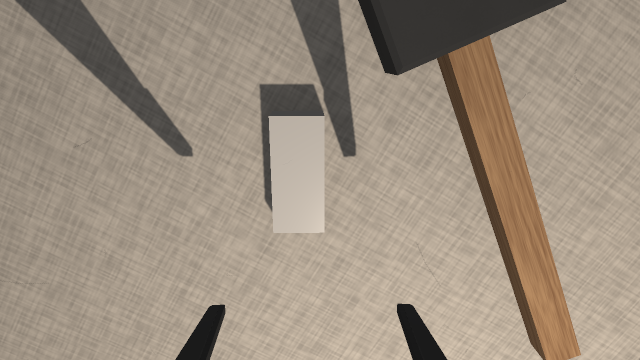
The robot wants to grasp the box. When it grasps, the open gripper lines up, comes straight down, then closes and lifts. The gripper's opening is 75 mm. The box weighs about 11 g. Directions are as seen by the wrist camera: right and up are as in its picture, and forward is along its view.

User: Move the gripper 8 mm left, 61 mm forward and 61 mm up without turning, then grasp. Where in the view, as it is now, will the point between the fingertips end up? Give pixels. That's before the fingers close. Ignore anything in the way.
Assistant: [300, 170]

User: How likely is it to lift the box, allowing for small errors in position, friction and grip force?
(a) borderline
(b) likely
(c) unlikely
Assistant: b

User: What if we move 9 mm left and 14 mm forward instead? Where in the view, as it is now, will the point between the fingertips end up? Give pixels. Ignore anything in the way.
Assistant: [292, 298]

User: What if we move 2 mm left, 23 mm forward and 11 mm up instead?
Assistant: [309, 271]

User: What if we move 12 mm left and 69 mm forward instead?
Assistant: [293, 271]

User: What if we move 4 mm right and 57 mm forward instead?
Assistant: [320, 276]

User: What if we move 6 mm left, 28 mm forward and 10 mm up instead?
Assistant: [299, 269]

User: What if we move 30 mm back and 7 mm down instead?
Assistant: [309, 354]

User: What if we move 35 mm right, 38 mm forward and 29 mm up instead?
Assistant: [378, 230]
